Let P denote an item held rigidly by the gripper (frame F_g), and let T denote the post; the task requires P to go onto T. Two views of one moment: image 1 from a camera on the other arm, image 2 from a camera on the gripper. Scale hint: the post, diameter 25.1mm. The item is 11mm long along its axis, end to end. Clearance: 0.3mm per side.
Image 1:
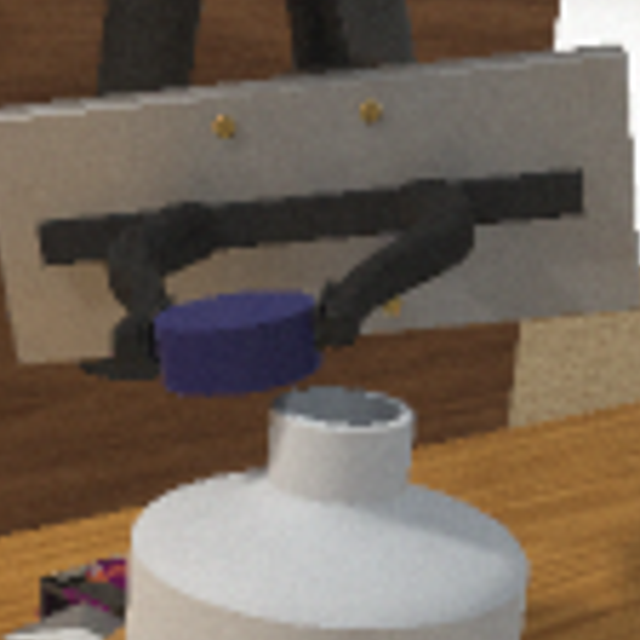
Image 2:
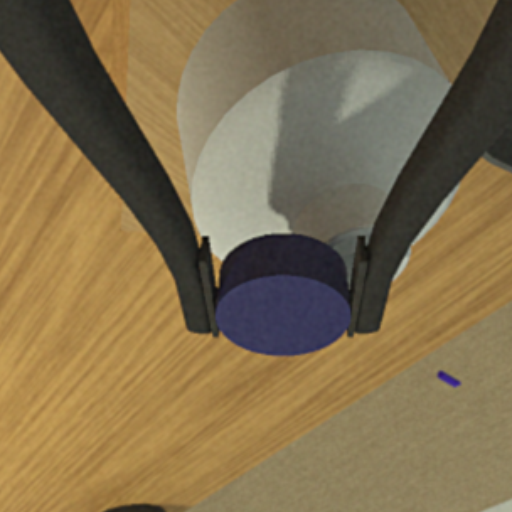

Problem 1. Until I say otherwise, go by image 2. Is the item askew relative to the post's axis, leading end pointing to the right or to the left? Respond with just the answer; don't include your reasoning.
Right

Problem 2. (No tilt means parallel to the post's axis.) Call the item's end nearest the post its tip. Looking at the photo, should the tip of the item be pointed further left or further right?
It should be pointed further left.

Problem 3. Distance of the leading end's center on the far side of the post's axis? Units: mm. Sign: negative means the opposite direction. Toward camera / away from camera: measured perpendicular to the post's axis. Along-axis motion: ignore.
-8.2

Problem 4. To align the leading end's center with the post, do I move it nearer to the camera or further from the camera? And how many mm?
Further, 8.2 mm

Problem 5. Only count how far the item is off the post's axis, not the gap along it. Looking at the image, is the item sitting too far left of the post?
Yes

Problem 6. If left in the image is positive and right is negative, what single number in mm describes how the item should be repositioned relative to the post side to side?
-16.9 mm
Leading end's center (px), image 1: (243, 373)
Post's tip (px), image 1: (343, 407)
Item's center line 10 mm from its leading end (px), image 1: (235, 317)
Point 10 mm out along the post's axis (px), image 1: (348, 351)
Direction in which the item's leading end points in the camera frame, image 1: [0.11, 0.94, 0.32]
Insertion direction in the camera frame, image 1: [-0.10, 0.94, 0.33]
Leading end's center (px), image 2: (283, 278)
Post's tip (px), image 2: (358, 266)
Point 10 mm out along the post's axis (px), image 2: (370, 299)
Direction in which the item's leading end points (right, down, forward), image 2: [0.01, -0.86, 0.51]
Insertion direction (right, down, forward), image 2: [-0.19, -0.84, 0.51]
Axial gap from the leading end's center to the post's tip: 2.9 mm
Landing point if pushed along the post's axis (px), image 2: (280, 268)
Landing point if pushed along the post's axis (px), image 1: (242, 389)

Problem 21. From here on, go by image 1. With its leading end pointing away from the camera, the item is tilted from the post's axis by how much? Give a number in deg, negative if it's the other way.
-1

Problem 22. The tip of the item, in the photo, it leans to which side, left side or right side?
right

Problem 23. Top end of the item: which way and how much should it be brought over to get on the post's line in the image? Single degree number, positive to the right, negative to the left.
12°
